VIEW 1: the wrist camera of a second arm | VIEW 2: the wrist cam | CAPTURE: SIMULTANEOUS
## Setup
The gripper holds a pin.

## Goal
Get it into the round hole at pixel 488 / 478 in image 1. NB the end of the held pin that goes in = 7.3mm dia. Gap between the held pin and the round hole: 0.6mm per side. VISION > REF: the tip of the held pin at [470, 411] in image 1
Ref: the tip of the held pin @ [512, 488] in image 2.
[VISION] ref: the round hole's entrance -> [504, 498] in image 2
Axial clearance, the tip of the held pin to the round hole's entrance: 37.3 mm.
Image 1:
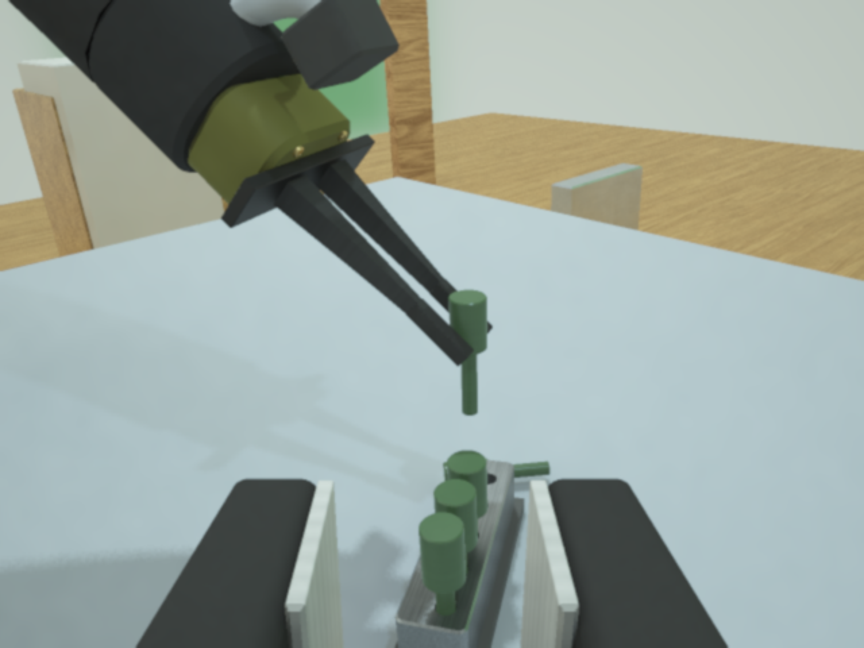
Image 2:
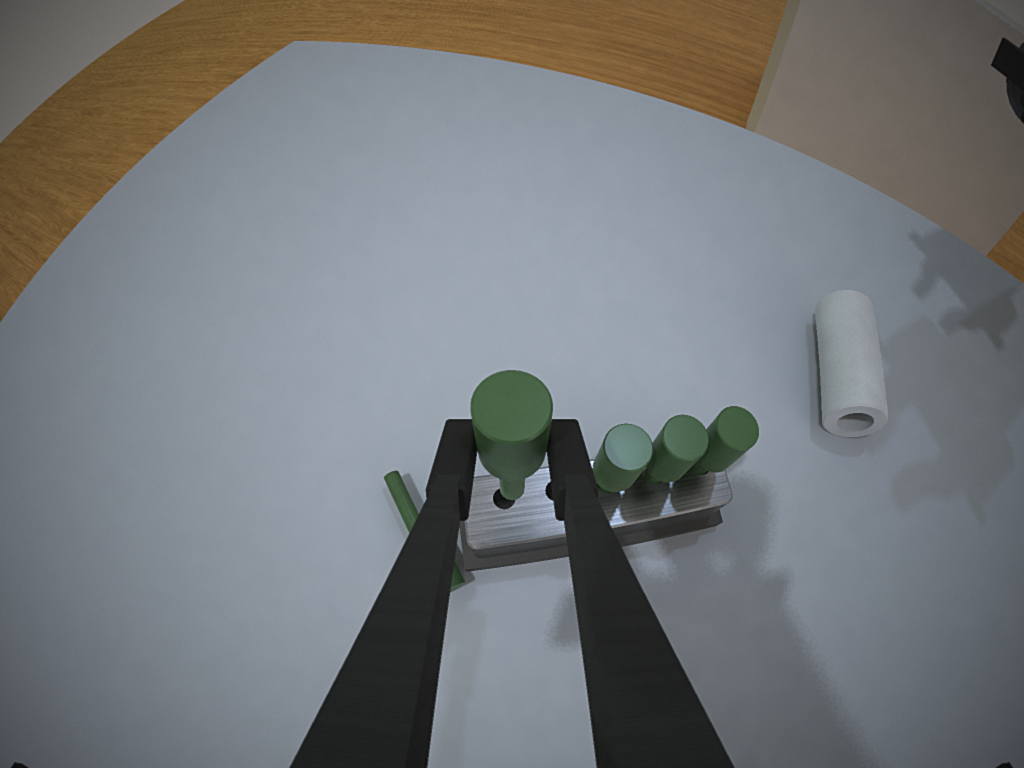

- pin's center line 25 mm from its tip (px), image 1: [469, 362]
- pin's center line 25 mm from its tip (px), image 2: [512, 459]
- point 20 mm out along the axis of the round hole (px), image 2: [503, 482]
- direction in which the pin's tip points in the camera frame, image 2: [0.00, 0.48, 0.88]
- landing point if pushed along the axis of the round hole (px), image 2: [512, 516]
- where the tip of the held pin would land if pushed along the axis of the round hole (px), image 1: [472, 479]

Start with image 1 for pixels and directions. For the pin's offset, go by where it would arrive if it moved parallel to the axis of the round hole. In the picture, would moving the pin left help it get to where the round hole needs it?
No

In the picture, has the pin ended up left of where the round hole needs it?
Yes

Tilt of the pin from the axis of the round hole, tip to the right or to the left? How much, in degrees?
1° left

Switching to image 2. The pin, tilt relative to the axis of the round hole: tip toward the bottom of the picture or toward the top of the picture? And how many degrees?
1° down
